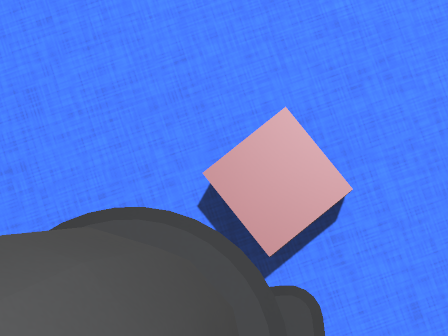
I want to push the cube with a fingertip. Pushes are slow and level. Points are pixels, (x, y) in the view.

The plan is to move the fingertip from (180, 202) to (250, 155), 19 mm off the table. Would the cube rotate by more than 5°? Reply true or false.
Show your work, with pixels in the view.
In the view, it goes mostly right.
The center of mass is at (277, 185).
The push's line passes above the center of mass.
Pushing right, above the center of mass, turns it clockwise.
Answer: true
